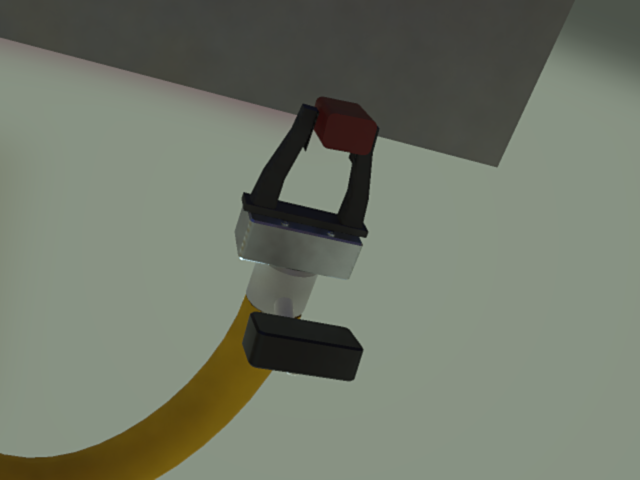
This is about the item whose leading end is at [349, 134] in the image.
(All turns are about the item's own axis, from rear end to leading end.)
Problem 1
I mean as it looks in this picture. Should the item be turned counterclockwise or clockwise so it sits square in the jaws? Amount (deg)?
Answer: 5 degrees clockwise
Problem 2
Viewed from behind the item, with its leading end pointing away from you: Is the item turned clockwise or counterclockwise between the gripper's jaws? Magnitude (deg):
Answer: 5 degrees clockwise
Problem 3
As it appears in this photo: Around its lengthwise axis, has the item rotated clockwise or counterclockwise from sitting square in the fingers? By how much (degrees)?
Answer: 5 degrees counterclockwise
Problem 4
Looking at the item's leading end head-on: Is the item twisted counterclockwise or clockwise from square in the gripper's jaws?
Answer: counterclockwise
